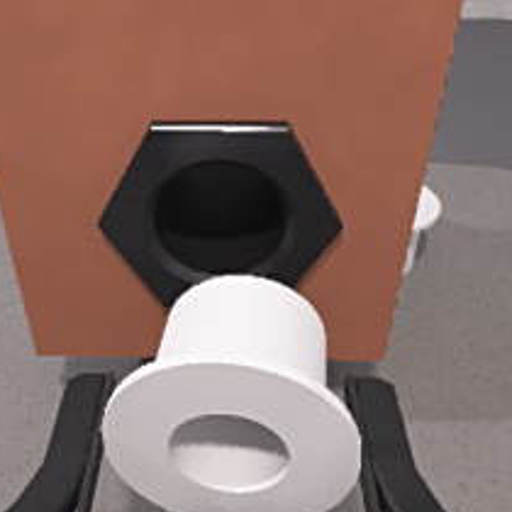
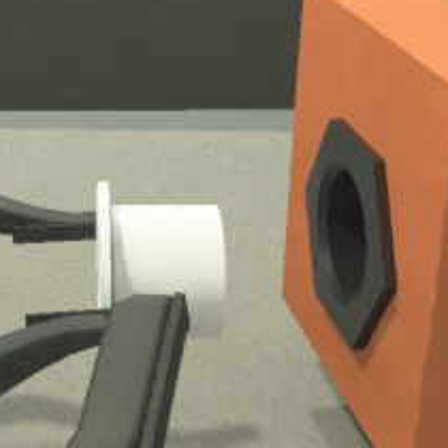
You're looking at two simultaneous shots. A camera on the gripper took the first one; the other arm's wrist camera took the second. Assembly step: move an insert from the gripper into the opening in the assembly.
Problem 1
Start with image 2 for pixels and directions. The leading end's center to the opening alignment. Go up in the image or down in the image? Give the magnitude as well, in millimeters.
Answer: up, 6.3 mm
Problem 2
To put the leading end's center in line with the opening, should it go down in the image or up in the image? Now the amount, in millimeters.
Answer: up, 6.3 mm
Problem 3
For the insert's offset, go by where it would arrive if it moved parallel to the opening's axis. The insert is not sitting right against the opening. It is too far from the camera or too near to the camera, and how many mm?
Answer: Too near to the camera, by 2.7 mm.
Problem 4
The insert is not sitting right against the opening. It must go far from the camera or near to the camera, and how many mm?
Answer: Far from the camera, by 2.7 mm.
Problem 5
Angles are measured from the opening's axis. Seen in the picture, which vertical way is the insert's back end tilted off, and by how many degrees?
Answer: Up, 3°
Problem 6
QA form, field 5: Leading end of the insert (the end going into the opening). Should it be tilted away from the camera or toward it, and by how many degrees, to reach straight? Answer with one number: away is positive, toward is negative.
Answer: 6°
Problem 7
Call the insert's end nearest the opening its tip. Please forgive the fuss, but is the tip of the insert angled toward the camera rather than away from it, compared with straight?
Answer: Yes
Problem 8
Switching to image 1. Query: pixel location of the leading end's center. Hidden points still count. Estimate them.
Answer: [245, 339]
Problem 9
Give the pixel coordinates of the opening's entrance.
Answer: [219, 228]
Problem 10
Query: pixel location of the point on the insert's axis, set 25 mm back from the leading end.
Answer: [228, 451]
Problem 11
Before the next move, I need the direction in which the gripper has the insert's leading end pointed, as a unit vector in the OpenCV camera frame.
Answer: [0.13, -0.59, 0.79]
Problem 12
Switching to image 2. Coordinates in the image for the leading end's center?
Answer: [216, 271]
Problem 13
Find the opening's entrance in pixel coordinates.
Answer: [339, 234]
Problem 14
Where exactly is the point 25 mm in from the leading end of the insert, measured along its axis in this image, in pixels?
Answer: [102, 273]
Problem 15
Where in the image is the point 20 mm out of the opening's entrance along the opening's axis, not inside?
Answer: [256, 240]
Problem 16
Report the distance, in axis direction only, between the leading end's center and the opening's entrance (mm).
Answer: 30.5 mm
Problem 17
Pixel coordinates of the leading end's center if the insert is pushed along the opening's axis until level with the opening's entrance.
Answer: [346, 261]
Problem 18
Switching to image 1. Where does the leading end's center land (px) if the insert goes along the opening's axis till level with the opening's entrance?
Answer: [243, 244]
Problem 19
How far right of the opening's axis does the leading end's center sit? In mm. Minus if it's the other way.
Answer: 5.3
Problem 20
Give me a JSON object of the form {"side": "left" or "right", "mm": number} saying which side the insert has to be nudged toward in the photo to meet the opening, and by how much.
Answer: {"side": "left", "mm": 5.3}
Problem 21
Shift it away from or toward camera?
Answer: Toward
